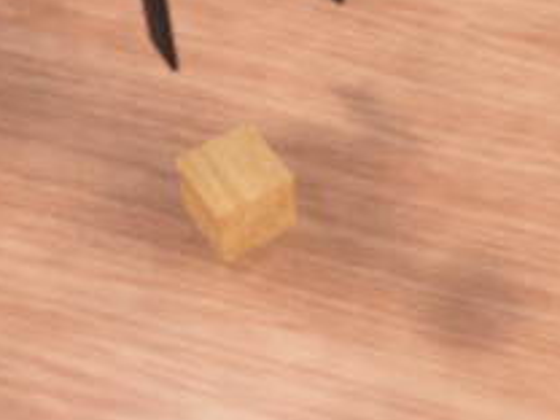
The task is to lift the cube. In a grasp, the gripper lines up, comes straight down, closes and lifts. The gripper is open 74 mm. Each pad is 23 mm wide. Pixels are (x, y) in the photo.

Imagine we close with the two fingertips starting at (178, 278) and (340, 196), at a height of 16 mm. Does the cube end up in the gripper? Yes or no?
Yes
